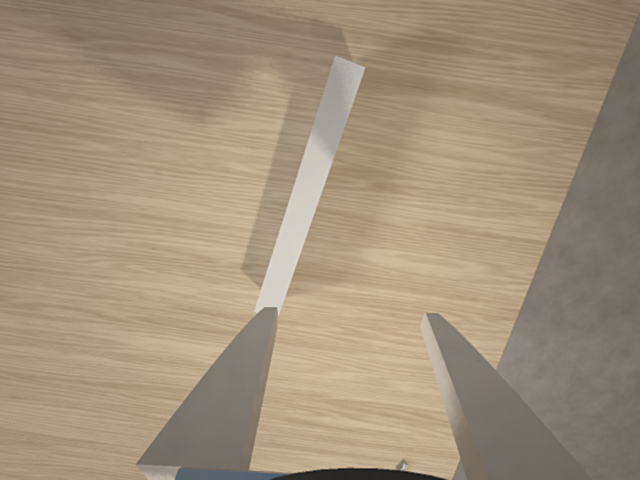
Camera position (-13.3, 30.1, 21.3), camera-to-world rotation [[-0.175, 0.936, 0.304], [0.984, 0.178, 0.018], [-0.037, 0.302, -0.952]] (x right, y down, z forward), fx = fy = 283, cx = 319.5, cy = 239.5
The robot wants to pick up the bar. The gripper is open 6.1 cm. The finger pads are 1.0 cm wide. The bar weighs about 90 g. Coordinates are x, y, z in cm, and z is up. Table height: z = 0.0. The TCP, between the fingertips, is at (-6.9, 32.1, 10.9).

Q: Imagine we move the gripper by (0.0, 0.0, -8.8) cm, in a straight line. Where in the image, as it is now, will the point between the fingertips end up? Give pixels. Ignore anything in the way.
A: (341, 247)

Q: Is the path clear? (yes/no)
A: no

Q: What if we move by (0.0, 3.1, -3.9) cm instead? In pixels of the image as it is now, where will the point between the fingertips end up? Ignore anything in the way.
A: (400, 287)

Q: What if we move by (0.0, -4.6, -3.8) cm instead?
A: (263, 263)

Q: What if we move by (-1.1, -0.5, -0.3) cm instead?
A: (343, 287)

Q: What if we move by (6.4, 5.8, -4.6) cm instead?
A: (411, 376)
